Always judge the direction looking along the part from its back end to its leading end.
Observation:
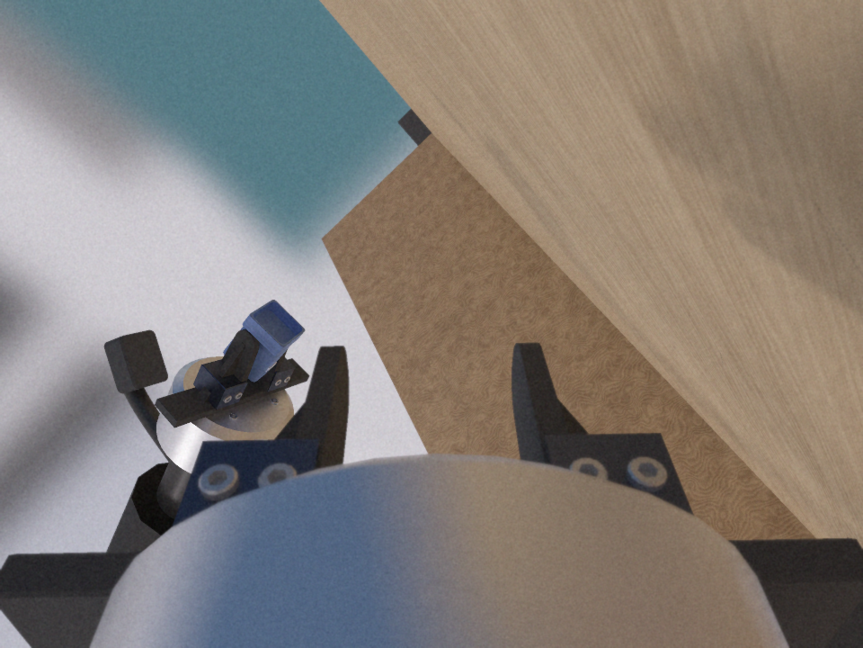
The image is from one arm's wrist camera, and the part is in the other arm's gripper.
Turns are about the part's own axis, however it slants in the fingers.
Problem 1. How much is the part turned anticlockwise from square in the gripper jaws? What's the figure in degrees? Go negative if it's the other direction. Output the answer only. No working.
-17
